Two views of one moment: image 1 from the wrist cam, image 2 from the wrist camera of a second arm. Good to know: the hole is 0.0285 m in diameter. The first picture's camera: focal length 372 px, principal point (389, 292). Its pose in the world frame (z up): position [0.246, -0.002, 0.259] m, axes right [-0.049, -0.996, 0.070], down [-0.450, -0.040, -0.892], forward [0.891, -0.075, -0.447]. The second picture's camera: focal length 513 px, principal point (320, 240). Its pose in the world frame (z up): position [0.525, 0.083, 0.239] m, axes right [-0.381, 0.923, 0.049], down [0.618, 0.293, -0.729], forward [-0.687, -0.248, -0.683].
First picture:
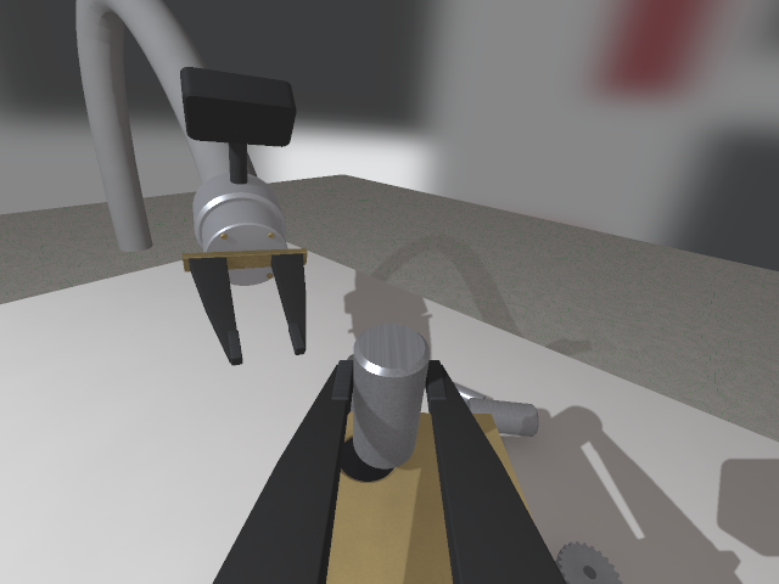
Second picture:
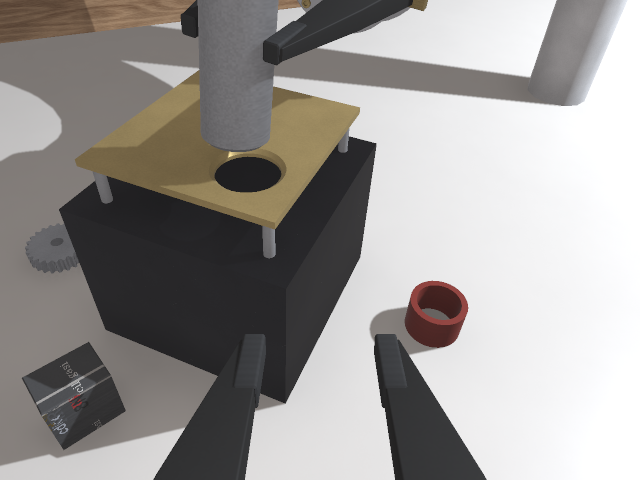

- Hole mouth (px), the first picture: (367, 452)
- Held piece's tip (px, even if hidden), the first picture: (384, 441)
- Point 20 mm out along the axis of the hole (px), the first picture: (369, 421)
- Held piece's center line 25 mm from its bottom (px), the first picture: (387, 405)
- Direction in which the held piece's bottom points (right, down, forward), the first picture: [-0.06, 0.82, 0.56]
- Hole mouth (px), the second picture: (247, 168)
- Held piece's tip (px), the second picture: (235, 138)
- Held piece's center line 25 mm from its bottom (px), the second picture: (236, 79)
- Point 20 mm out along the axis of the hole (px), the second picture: (245, 127)
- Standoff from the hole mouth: 10.9 mm
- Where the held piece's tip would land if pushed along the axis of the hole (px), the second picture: (237, 160)
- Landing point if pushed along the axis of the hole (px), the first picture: (382, 458)
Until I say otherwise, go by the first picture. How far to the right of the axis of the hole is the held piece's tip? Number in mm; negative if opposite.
7.2
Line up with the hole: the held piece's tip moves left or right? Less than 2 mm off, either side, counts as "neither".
Left
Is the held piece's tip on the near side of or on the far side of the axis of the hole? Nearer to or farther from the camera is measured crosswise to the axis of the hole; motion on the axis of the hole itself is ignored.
Near side
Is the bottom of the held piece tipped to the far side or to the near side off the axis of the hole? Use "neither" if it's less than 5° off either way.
Far side
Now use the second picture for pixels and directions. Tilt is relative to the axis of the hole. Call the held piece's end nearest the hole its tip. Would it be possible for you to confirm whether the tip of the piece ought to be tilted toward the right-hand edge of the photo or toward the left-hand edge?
It ought to be tilted toward the right-hand edge.
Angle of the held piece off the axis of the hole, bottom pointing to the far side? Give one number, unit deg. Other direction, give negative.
-6
